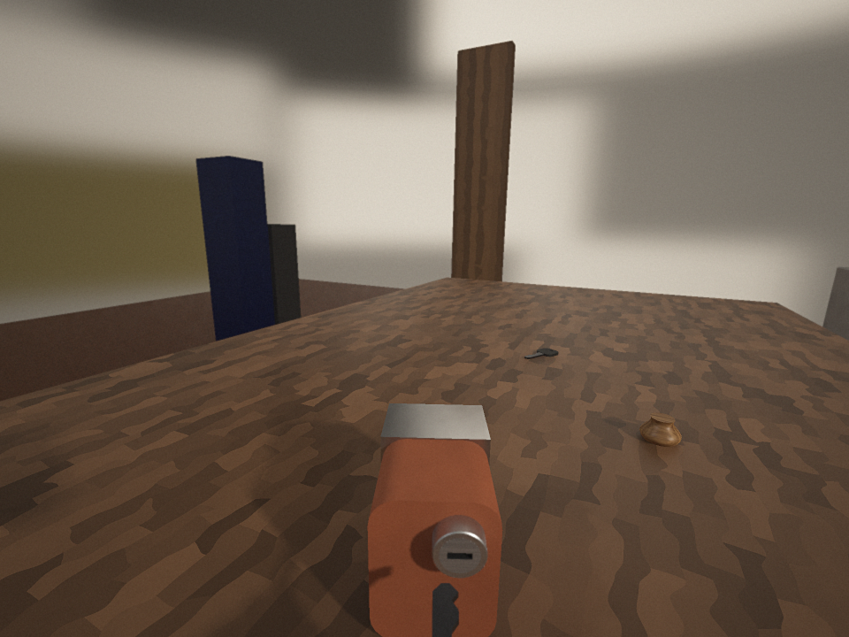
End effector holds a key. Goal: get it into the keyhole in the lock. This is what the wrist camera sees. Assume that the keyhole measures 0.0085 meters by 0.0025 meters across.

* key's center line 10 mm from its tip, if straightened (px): [446, 616]

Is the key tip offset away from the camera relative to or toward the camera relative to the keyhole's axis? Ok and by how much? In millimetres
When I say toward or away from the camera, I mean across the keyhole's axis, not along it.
0.3 mm away
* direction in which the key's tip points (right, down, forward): [0.03, -0.23, 0.97]

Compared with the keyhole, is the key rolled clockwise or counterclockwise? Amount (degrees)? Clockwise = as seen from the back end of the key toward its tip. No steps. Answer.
0°
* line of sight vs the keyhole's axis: 44°
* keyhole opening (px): [459, 556]
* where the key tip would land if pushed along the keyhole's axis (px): [444, 557]
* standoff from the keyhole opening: 10.8 mm
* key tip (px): [445, 585]
